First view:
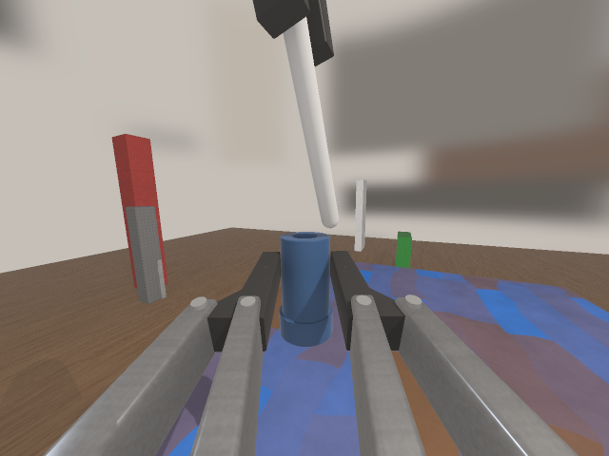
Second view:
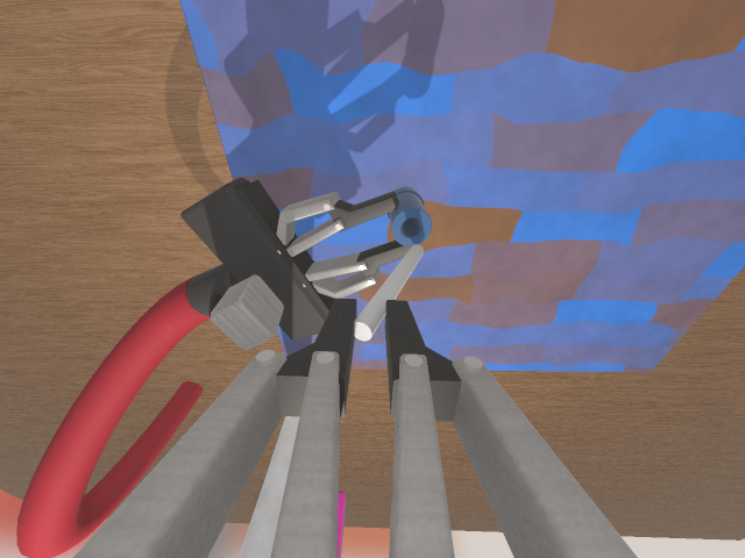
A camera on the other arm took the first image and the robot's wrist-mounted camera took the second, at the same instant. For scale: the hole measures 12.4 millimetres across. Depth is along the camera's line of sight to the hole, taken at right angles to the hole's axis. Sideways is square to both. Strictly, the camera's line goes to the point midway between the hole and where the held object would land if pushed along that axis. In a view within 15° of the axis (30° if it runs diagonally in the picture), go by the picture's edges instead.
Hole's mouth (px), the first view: (305,235)
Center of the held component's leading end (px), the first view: (331,227)
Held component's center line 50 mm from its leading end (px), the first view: (311,116)
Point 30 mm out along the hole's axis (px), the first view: (304,175)
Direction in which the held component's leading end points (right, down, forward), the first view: [0.22, 0.87, 0.45]
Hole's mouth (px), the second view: (411,228)
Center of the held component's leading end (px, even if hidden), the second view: (418,249)
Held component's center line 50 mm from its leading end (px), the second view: (393,285)
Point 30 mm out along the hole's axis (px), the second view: (417,248)
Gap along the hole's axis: 4.6 mm
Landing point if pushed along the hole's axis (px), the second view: (417,246)
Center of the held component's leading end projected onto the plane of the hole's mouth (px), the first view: (331,235)

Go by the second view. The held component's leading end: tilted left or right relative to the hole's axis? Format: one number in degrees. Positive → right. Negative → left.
19

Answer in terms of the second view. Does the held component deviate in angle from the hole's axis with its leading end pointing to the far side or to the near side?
Far side

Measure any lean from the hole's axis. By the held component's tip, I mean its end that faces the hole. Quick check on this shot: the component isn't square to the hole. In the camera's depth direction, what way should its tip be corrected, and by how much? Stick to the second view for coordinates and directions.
Toward the camera, 11°

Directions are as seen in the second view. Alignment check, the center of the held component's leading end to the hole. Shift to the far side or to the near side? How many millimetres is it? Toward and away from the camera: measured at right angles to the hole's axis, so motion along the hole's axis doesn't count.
Near side, 13.3 mm

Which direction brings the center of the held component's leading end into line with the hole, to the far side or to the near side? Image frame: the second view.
Near side

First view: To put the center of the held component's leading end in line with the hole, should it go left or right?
Left

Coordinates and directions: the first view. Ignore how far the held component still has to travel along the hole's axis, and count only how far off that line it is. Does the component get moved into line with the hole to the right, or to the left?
left
